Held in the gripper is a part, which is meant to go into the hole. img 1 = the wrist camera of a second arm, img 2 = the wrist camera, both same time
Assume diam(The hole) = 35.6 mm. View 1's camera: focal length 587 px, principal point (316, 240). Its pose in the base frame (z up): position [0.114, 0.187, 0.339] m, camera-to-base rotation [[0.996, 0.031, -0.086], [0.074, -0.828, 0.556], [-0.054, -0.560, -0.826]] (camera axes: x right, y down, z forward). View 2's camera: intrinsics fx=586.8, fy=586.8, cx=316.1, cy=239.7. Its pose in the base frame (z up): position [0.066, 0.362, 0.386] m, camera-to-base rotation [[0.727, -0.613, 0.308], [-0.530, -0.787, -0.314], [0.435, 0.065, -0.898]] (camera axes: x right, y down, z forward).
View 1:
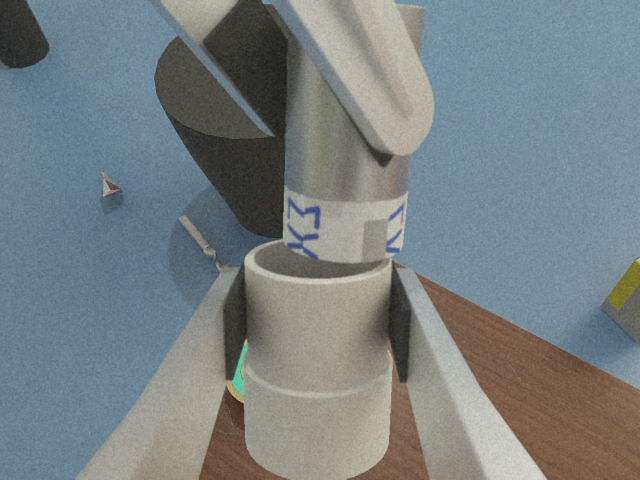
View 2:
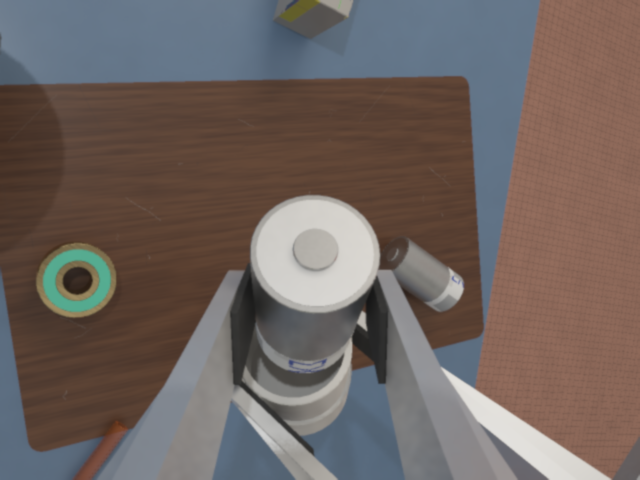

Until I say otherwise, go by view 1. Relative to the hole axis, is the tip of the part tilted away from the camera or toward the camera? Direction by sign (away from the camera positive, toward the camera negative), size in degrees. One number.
3
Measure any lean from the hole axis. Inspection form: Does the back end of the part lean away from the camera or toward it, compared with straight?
The back end leans 3° toward the camera.
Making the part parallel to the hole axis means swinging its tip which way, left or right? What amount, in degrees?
2 degrees right
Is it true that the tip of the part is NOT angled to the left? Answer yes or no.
no
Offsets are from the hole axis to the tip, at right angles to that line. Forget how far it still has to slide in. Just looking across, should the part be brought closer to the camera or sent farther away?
closer
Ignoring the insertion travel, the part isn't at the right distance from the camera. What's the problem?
It's too far from the camera.
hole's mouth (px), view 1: (318, 256)
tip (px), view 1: (342, 241)
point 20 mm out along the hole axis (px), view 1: (318, 185)
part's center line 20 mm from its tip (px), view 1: (346, 170)
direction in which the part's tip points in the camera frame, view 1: [-0.04, 0.94, 0.34]
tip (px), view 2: (304, 325)
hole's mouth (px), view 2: (293, 345)
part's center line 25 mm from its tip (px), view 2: (307, 300)
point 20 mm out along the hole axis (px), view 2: (291, 327)
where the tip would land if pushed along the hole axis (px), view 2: (304, 329)
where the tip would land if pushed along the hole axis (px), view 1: (342, 255)
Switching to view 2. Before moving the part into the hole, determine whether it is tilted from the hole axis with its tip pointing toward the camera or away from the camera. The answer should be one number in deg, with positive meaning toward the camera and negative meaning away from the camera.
-1
